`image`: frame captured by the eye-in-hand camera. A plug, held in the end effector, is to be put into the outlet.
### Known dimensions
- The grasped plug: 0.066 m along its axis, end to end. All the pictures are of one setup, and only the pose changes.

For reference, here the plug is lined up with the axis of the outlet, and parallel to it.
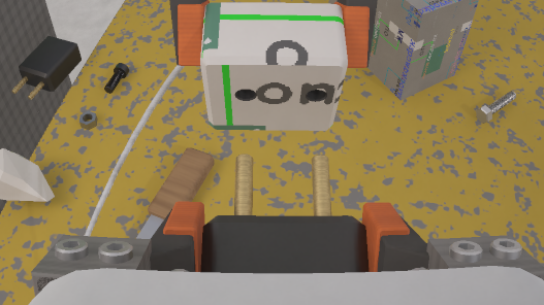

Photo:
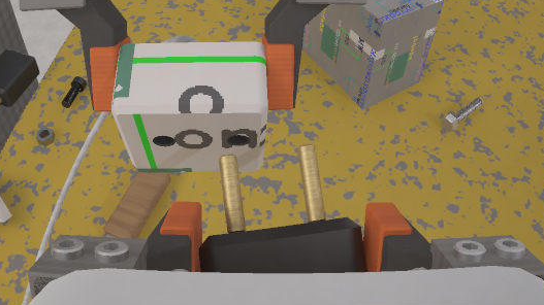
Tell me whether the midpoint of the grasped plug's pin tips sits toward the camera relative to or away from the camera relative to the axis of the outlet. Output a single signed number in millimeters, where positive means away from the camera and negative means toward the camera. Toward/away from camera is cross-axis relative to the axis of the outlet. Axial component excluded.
-5.8
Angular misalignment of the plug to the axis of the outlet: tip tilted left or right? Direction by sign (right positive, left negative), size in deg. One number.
-7
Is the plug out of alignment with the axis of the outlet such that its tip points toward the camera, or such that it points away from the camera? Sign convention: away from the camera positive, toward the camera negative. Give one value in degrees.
-16

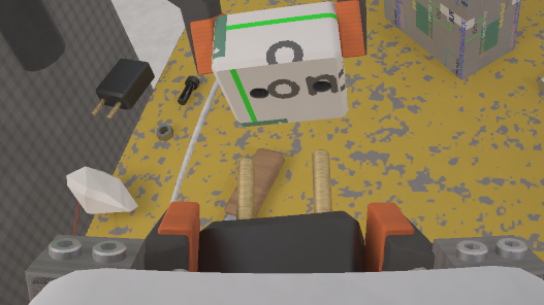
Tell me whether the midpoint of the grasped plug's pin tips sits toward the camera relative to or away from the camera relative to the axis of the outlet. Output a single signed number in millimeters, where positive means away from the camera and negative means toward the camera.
-13.2
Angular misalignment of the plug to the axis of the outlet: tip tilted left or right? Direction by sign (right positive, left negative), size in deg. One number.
0
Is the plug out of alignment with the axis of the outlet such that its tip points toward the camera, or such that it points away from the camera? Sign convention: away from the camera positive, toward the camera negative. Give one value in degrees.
-1

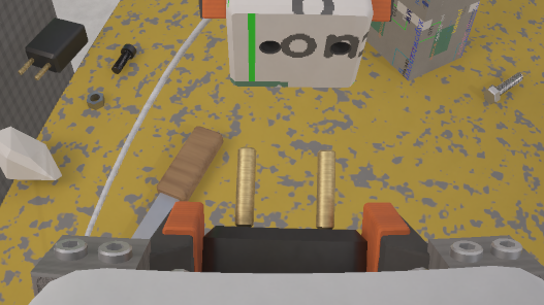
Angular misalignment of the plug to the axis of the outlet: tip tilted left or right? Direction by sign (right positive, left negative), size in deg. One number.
3
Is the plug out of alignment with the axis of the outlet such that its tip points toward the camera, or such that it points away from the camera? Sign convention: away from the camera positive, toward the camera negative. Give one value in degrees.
-18

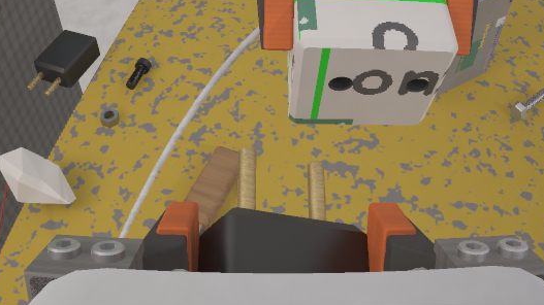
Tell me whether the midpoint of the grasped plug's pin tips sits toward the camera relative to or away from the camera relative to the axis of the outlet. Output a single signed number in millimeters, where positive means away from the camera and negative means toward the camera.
12.6
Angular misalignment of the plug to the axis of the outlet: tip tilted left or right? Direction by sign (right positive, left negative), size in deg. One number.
0
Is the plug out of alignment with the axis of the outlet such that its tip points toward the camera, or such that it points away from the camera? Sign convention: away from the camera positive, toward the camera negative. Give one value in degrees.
0

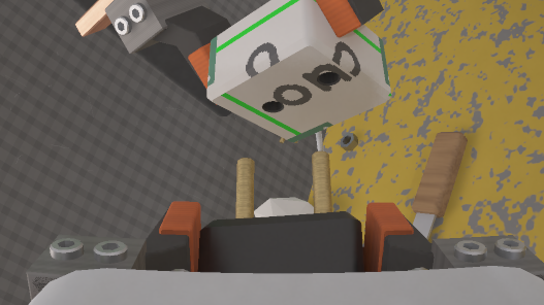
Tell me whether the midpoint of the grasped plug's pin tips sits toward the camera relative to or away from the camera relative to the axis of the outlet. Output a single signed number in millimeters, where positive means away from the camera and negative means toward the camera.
4.9
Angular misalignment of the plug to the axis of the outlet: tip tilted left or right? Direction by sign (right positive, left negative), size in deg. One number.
0
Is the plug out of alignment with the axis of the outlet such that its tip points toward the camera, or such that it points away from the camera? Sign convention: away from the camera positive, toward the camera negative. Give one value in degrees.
0

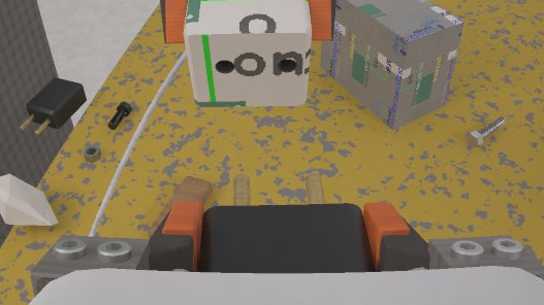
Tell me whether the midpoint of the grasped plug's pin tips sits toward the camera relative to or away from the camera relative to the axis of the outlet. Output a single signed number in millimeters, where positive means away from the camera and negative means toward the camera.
3.7
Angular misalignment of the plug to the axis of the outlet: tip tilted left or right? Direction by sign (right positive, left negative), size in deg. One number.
-2
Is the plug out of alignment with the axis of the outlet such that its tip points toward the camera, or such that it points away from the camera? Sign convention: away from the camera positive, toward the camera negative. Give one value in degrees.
17
